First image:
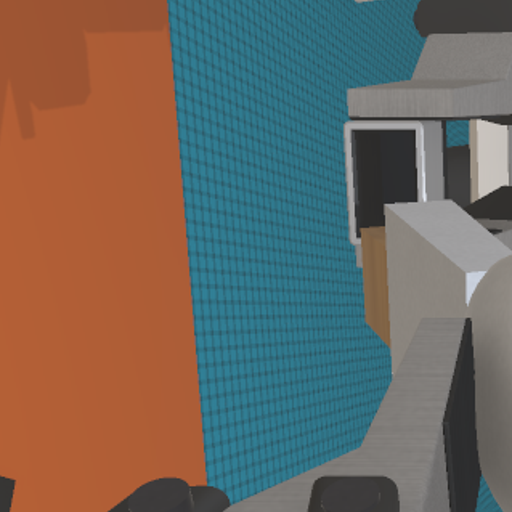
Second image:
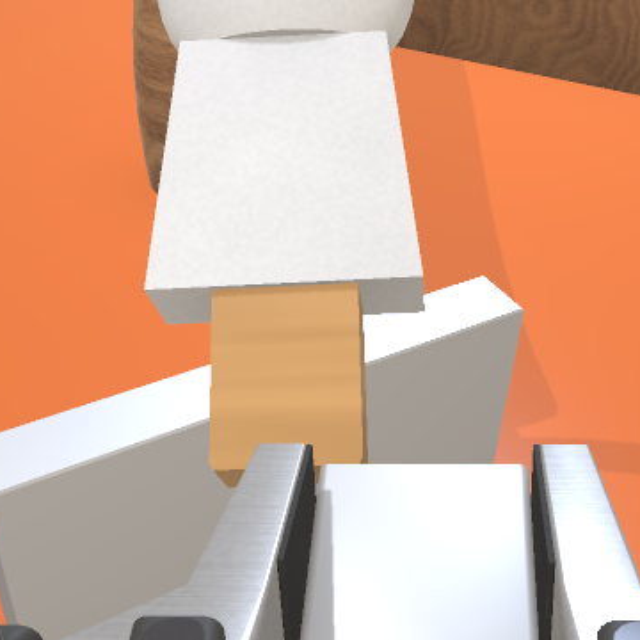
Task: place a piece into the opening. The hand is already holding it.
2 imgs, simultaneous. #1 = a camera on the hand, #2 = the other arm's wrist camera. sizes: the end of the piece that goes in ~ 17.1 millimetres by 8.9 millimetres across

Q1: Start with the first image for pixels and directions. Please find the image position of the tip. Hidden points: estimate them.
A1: (386, 271)

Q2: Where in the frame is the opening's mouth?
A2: (385, 184)

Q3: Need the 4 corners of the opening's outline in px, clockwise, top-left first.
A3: (353, 132), (412, 132), (416, 235), (359, 235)

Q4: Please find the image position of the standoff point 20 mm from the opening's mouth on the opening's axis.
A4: (359, 196)

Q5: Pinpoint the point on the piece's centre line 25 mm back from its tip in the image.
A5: (427, 306)

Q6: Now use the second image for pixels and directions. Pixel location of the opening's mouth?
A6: (425, 503)

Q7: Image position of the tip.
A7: (291, 476)

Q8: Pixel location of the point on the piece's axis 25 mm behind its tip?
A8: (289, 276)

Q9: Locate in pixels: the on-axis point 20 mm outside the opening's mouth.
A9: (428, 377)

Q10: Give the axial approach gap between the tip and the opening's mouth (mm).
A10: 3.7 mm

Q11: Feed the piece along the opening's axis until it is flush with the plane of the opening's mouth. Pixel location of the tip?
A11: (288, 501)

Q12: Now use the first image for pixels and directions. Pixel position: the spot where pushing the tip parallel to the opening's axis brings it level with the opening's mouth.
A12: (390, 268)

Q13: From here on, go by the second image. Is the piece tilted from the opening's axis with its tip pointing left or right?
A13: right

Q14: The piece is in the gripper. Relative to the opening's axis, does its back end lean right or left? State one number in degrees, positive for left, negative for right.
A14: +6

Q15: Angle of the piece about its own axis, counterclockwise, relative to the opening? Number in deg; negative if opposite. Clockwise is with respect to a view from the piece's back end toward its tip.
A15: 0

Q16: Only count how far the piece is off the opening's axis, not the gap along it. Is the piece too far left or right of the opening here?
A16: left

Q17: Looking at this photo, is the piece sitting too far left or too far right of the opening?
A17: It's sitting too far left.

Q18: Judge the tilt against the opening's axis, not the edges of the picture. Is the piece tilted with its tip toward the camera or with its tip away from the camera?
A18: It's tilted 26° with its tip away from the camera.

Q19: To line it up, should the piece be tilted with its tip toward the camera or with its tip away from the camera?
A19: Tilt it 26° with its tip toward the camera.

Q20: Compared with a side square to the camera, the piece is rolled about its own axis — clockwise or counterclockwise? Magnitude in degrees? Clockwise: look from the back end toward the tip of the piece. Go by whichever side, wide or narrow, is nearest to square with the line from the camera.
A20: clockwise, 8°

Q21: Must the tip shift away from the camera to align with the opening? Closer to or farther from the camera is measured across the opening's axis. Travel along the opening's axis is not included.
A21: no

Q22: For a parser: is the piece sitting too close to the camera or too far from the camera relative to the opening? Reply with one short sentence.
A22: It is too far from the camera.

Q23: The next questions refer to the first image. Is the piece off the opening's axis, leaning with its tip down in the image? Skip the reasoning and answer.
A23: no

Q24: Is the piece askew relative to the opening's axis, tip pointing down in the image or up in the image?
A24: up
